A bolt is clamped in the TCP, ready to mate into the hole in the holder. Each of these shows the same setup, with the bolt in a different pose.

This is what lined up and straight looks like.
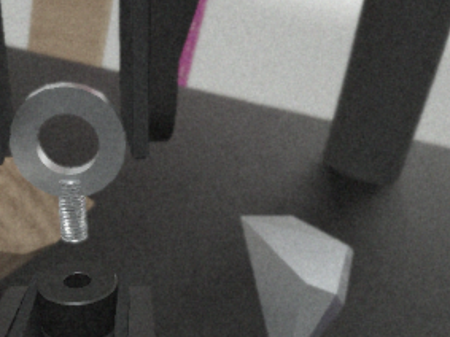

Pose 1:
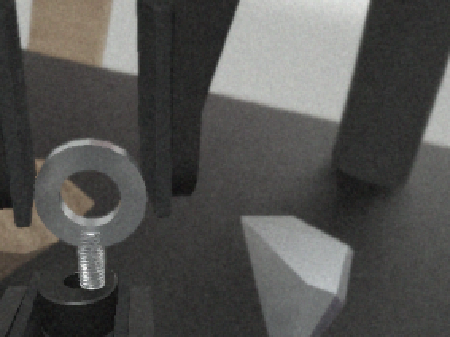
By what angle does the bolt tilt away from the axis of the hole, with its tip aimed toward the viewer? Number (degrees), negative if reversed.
0
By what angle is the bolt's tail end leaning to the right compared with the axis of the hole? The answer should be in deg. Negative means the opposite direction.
+2
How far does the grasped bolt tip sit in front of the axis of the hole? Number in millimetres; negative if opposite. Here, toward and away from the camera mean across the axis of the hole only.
+2.5
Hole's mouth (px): (77, 279)

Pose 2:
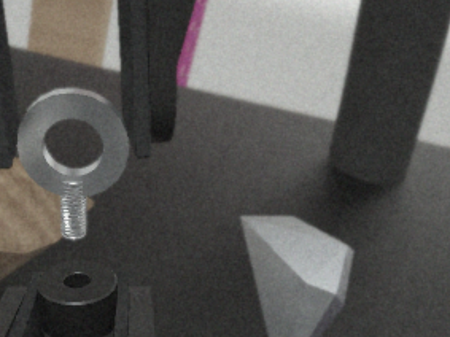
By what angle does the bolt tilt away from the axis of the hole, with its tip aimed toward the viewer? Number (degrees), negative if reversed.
-3
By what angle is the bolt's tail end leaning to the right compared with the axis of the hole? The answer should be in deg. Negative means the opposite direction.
+3
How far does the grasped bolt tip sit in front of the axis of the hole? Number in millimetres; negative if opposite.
-4.2
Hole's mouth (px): (77, 279)

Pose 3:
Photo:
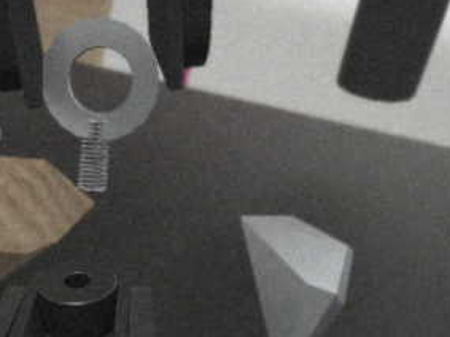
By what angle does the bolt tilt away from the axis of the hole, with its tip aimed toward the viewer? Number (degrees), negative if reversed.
+15
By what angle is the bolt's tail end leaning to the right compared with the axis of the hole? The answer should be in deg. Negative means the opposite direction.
+7
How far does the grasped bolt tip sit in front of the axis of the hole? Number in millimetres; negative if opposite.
+1.5
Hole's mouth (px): (77, 279)

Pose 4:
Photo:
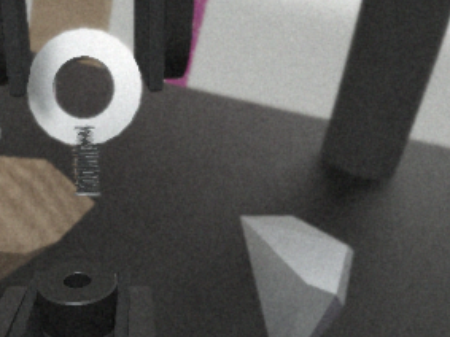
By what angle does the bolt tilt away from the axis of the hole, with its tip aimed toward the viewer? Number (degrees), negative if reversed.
+26
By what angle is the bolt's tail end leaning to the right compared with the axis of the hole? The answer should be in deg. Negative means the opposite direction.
+2
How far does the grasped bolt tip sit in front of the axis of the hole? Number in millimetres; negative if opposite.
+2.0
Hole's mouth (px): (77, 279)

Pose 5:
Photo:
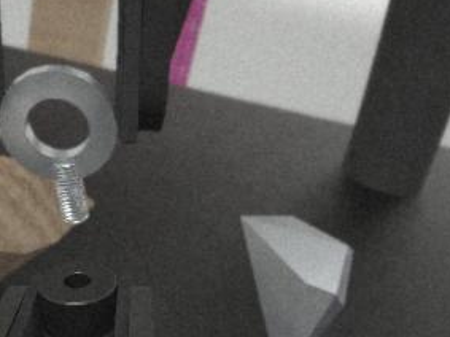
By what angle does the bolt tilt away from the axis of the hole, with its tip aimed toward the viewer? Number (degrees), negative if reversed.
-6
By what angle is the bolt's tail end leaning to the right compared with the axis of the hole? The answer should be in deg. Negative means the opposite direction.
-6
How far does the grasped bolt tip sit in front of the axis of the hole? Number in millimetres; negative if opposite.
-1.4
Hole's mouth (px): (77, 279)

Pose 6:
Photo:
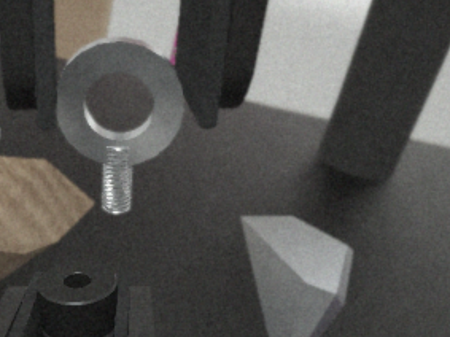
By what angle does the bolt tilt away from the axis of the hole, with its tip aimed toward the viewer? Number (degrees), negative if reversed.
-5
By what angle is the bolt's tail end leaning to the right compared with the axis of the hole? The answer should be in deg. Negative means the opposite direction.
+2
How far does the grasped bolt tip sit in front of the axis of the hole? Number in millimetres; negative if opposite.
+5.0
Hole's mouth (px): (77, 279)
